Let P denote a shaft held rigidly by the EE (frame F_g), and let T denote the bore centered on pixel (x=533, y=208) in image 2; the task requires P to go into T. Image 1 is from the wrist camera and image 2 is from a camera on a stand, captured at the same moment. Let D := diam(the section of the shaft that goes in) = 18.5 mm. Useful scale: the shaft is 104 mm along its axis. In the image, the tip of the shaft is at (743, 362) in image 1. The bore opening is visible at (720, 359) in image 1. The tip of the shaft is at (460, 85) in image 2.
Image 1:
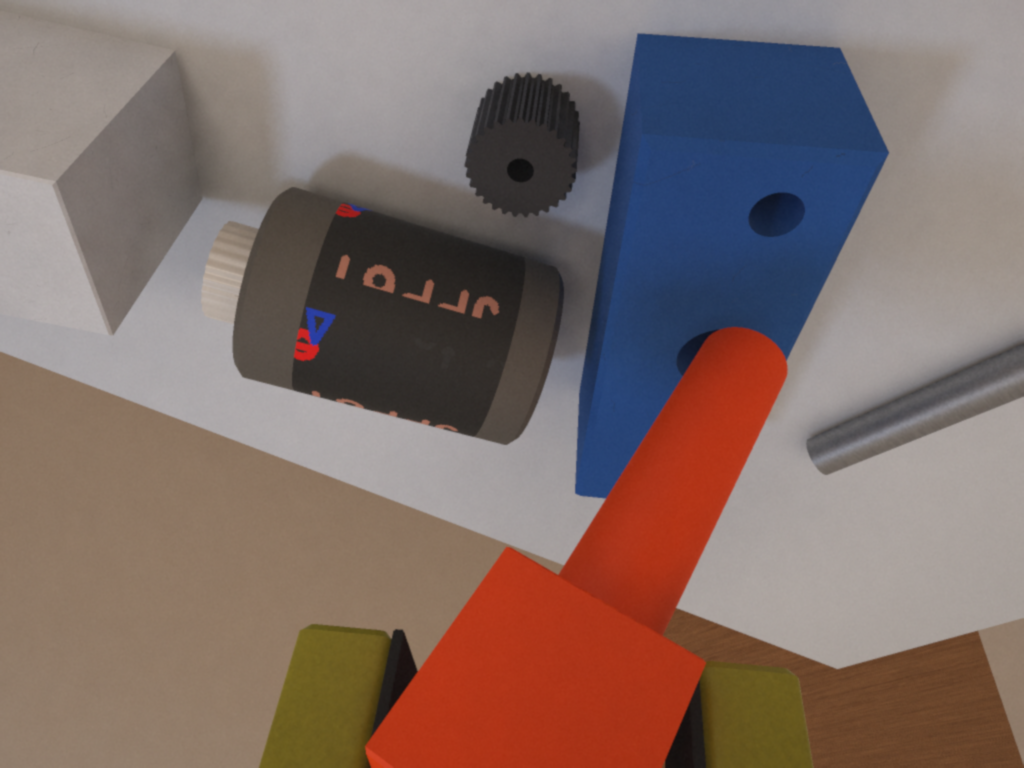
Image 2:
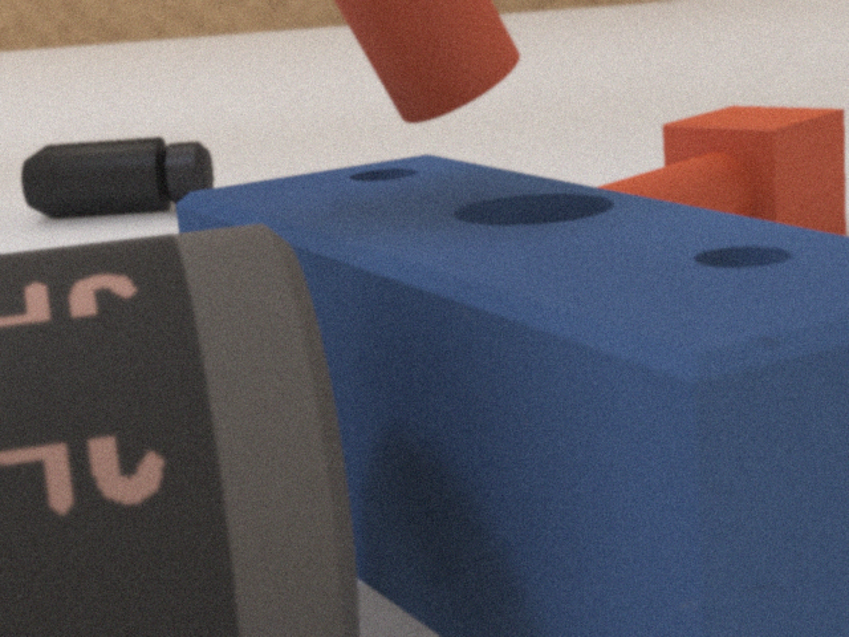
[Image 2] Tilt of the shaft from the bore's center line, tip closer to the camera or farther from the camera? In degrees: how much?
farther, 12 degrees
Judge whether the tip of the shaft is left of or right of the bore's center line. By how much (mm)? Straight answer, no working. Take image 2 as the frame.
left, 8.7 mm
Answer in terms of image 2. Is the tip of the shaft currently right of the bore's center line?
no
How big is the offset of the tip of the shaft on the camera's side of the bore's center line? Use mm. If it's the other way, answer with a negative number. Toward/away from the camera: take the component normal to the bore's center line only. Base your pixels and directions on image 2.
-13.2
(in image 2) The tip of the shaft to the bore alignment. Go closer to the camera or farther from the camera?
closer
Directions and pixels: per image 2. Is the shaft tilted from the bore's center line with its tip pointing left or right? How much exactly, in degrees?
right, 24 degrees
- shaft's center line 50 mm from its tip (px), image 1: (648, 534)
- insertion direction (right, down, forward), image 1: [0.10, -0.76, 0.64]
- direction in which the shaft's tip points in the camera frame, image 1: [0.53, -0.61, 0.59]
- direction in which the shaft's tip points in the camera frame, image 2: [0.48, 0.79, 0.38]
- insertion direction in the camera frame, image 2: [0.08, 0.97, 0.24]
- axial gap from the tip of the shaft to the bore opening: 15.4 mm
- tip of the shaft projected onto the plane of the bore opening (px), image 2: (468, 195)
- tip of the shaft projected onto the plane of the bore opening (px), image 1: (735, 313)
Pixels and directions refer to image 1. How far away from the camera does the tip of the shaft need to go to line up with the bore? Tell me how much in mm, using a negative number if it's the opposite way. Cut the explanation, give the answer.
15.0
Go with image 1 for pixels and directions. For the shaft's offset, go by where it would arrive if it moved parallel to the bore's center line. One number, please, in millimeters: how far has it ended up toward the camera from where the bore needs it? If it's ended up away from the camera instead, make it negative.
+15.0 mm
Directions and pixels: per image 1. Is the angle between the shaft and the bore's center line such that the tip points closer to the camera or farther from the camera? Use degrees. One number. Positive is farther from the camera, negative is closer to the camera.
12
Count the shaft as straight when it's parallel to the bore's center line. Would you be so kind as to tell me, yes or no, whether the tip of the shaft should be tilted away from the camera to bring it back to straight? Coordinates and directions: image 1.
No
